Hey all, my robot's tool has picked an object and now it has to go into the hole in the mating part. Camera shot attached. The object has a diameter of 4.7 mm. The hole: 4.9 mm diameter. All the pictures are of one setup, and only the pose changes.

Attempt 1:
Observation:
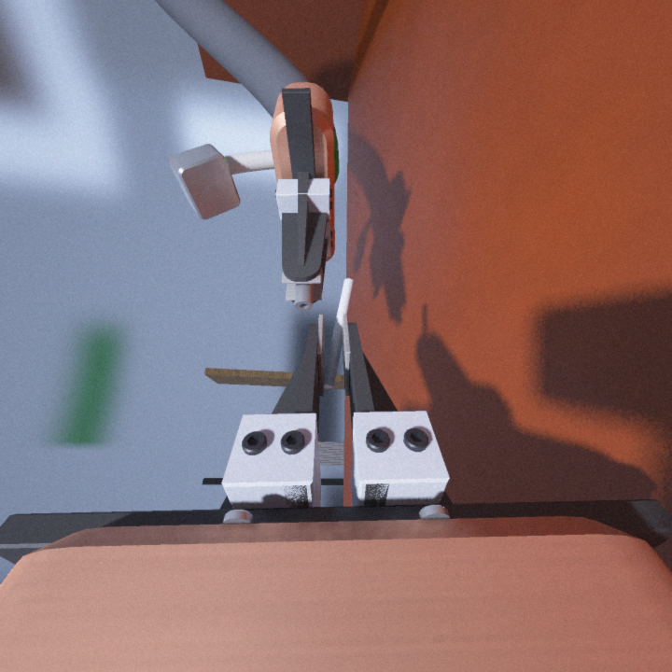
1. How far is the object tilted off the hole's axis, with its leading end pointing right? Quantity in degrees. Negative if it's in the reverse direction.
11.8
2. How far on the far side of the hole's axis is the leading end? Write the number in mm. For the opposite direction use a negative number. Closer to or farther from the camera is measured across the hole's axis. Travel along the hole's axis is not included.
-25

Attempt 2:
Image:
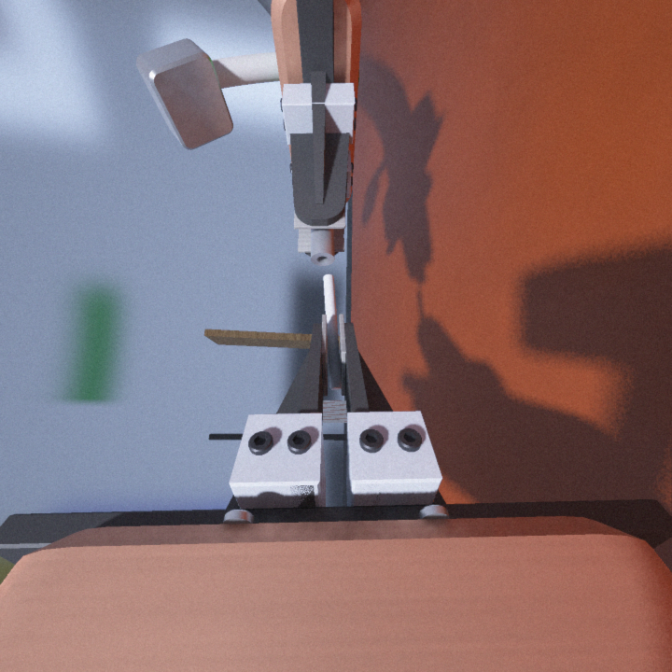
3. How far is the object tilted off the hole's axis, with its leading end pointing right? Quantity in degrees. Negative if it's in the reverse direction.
-2.7
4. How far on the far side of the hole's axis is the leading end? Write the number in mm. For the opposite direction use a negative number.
11

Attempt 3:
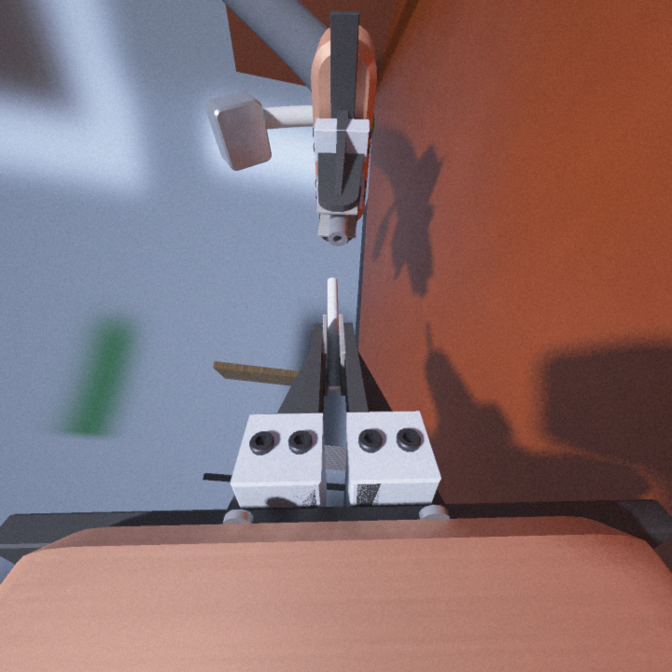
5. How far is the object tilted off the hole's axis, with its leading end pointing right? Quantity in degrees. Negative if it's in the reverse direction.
-3.8
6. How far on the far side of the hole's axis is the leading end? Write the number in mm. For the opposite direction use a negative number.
-3

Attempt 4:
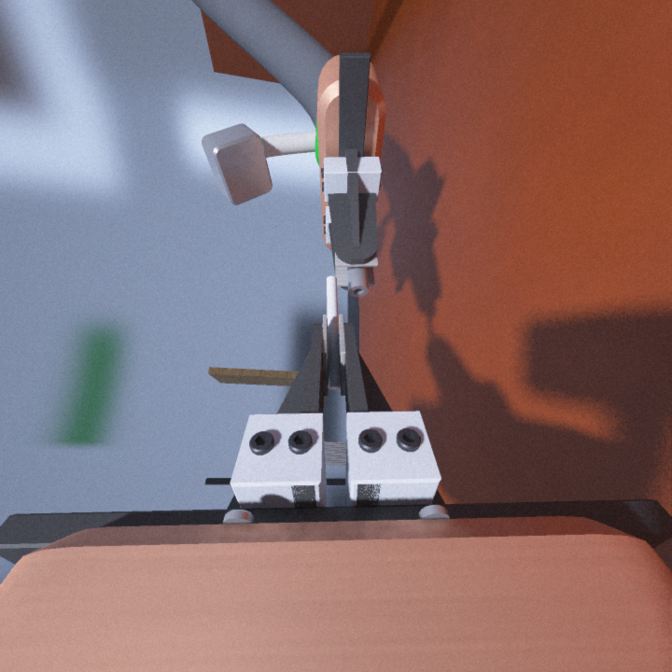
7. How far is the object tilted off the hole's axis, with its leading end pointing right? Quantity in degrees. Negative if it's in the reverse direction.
-0.4
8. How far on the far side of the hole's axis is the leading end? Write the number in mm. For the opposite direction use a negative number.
-13

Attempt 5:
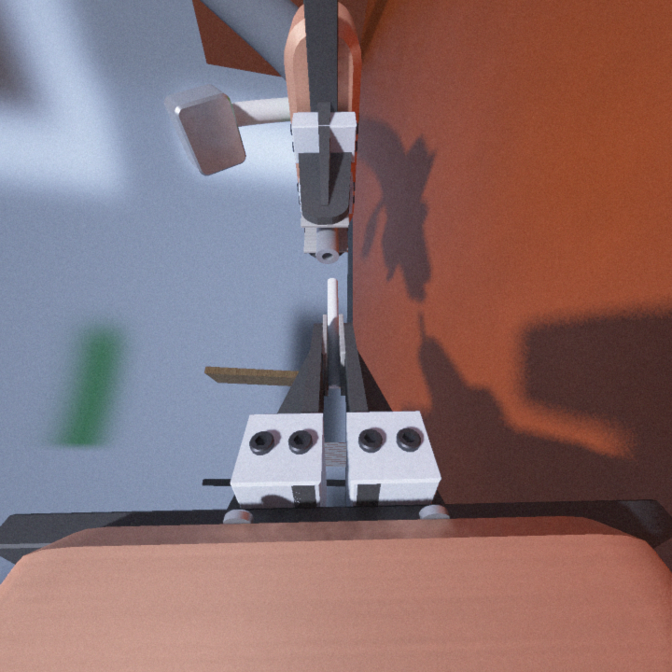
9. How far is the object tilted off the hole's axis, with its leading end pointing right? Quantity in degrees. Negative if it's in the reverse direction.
0.0
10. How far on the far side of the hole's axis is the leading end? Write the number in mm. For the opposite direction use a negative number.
10

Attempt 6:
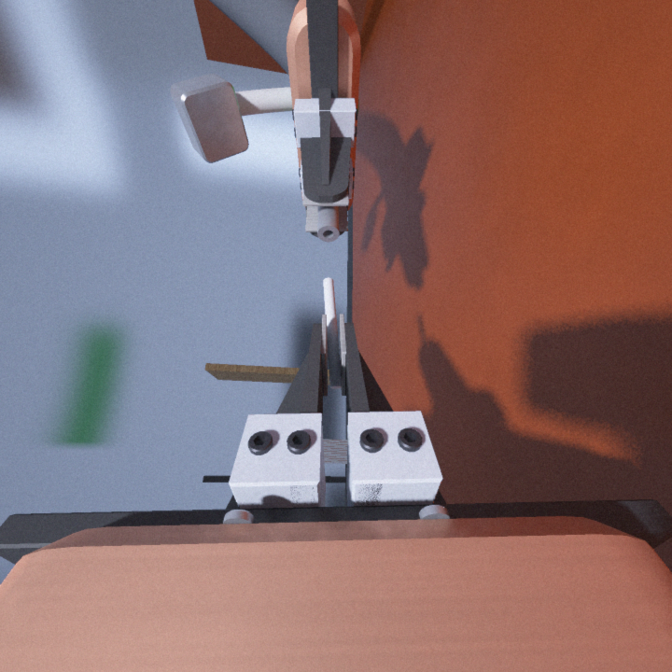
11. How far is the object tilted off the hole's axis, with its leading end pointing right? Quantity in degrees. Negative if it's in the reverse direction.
-2.9
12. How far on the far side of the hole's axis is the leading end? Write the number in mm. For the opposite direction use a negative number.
9

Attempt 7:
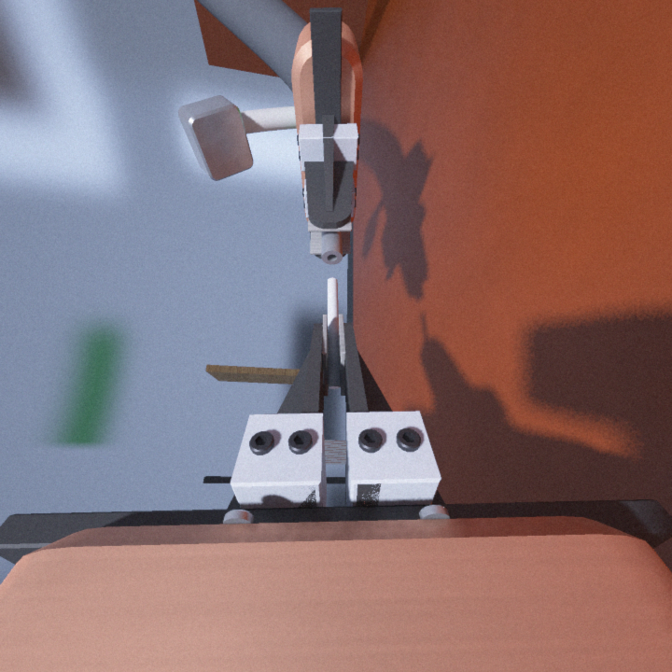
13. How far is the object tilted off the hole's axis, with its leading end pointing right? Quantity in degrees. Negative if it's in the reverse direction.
0.0
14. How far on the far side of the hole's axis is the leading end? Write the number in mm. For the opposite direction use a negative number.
0

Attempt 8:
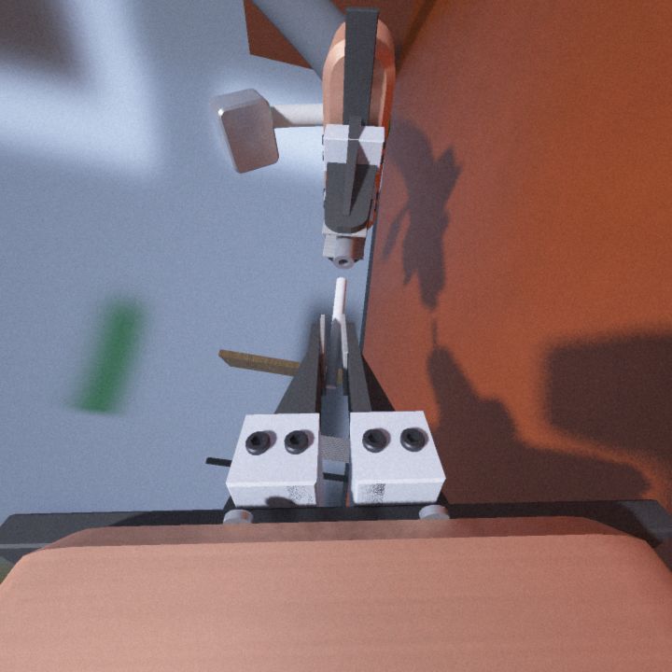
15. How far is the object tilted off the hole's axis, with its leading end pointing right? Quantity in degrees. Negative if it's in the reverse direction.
0.1
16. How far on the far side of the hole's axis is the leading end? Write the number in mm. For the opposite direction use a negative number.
0
